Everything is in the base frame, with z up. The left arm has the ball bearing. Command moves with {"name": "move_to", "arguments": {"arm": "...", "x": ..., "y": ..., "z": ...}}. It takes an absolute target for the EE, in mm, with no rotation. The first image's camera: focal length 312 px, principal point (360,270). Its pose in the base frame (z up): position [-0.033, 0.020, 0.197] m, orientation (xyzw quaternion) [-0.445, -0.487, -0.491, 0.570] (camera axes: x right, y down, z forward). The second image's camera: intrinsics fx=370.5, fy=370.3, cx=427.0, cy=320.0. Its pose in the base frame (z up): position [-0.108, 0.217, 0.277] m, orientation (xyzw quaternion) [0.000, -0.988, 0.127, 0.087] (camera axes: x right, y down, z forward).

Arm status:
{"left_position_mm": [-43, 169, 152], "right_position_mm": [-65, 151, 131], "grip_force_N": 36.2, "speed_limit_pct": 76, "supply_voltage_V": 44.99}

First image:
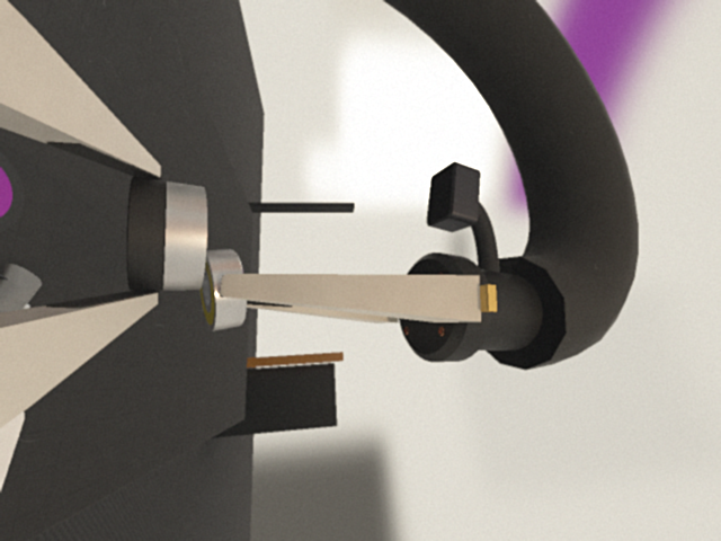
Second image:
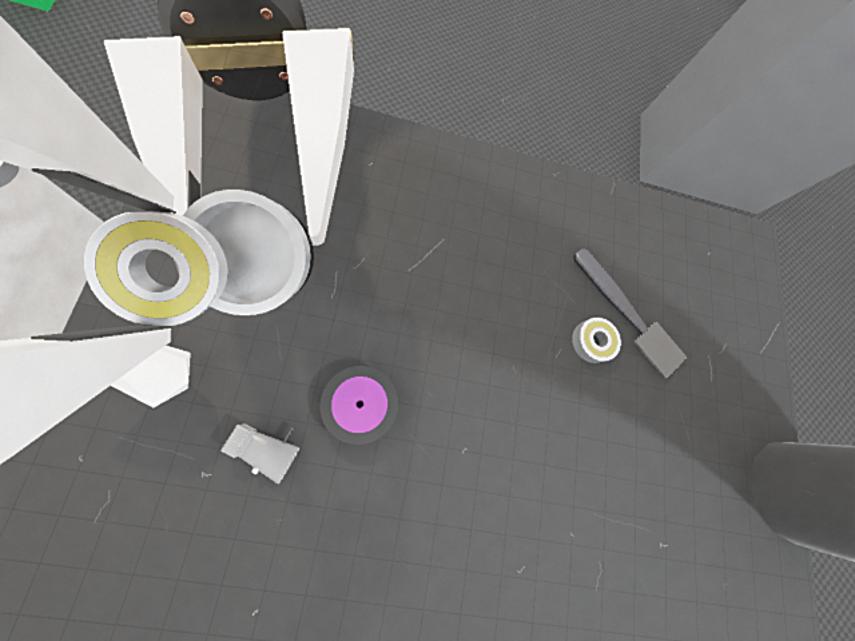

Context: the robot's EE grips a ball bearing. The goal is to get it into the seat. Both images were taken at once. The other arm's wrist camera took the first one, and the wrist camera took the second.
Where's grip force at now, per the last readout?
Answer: 36.2 N
